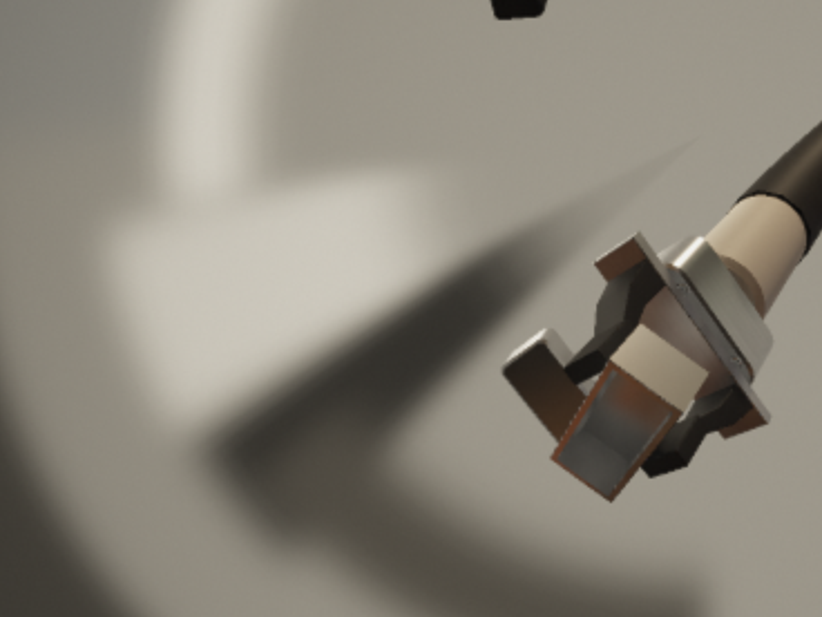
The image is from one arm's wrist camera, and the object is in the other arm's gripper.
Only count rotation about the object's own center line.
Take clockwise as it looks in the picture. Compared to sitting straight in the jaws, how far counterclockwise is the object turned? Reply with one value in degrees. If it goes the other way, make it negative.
23
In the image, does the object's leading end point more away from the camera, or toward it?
toward
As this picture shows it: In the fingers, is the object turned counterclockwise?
yes
